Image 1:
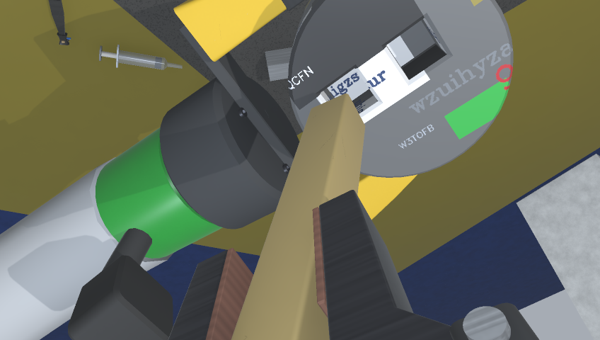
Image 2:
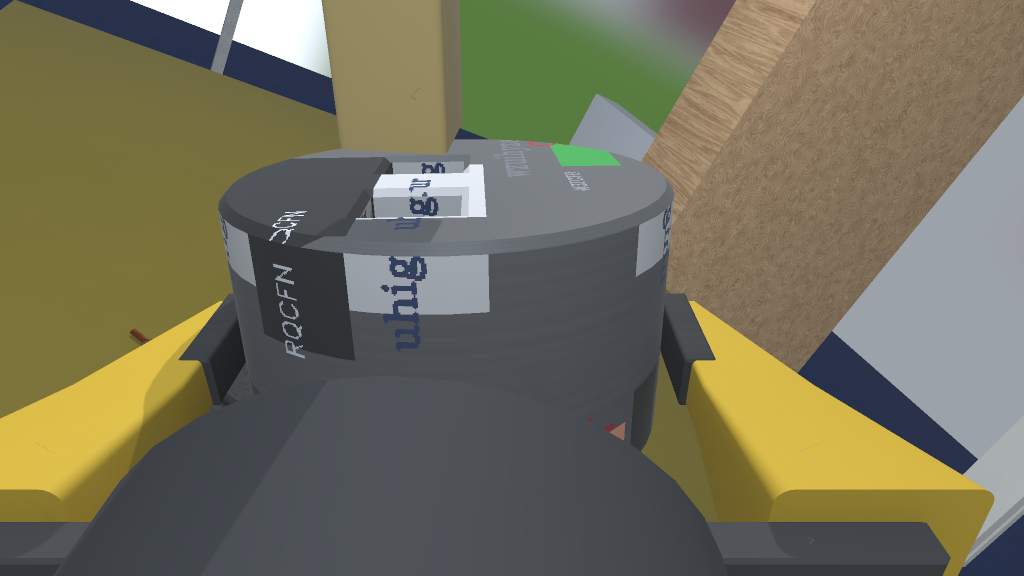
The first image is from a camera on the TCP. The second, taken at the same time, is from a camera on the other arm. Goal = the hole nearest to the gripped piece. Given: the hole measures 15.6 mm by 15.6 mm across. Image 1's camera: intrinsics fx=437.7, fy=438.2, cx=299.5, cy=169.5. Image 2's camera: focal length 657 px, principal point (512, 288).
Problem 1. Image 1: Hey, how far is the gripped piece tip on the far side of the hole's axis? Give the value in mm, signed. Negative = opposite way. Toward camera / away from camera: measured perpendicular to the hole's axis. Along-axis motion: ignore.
2.8
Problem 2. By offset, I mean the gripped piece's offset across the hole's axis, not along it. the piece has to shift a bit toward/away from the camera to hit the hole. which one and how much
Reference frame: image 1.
toward, 2.8 mm
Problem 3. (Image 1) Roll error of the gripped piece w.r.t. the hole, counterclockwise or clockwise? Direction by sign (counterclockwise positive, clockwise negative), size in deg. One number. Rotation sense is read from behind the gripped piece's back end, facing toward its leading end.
-8
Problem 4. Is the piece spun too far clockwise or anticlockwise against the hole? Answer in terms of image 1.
clockwise
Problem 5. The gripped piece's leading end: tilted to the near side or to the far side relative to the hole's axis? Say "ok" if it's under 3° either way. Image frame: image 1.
Near side
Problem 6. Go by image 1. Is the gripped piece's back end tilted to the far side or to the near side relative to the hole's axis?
Far side
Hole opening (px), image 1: (349, 98)
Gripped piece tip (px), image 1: (337, 118)
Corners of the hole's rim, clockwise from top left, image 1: (319, 94), (354, 69), (378, 102), (344, 125)
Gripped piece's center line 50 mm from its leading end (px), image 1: (317, 207)
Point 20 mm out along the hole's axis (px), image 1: (352, 117)
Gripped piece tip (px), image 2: (404, 133)
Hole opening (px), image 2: (412, 201)
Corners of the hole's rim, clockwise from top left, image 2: (370, 190), (461, 188), (460, 213), (355, 215)
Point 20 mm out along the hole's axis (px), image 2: (403, 70)
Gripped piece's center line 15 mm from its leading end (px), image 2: (396, 25)
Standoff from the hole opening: 11.7 mm
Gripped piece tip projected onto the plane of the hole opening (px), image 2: (410, 210)
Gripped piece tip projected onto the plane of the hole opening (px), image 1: (336, 107)
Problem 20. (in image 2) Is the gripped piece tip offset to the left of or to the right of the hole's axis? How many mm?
Left, 0.4 mm
